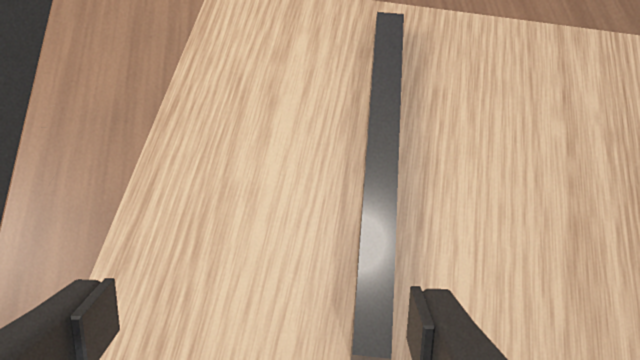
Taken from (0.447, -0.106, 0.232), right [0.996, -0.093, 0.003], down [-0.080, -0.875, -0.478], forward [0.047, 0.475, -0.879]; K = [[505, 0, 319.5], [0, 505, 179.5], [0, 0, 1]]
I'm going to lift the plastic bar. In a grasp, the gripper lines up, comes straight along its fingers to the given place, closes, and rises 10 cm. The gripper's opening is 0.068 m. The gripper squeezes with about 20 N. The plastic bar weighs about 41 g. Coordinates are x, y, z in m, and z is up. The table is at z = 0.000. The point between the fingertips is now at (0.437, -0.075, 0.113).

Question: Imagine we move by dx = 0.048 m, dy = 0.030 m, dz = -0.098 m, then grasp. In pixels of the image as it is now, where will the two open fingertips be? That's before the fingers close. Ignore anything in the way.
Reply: (313, 285) and (469, 289)

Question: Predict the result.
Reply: It's held firmly, and lifts cleanly.

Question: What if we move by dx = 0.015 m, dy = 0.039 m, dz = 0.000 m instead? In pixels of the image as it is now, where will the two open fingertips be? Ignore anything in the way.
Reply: (189, 156) and (438, 162)

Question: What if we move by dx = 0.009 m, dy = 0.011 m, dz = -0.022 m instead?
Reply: (182, 281) and (421, 287)
